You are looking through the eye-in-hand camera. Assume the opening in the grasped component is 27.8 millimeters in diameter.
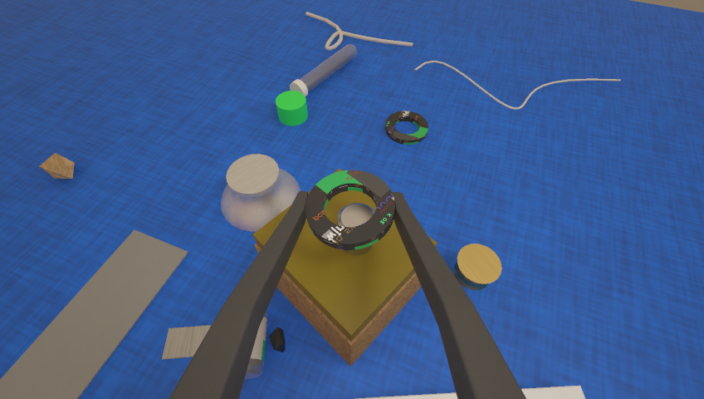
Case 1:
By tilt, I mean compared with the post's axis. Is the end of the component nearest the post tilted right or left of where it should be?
right
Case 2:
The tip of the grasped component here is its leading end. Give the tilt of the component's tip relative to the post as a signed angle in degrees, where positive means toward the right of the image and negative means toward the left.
+4°
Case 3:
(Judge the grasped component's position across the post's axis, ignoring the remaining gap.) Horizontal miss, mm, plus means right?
-3.7 mm
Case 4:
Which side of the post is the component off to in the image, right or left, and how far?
Left, 3.7 mm
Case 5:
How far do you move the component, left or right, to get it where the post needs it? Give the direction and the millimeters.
3.7 mm right
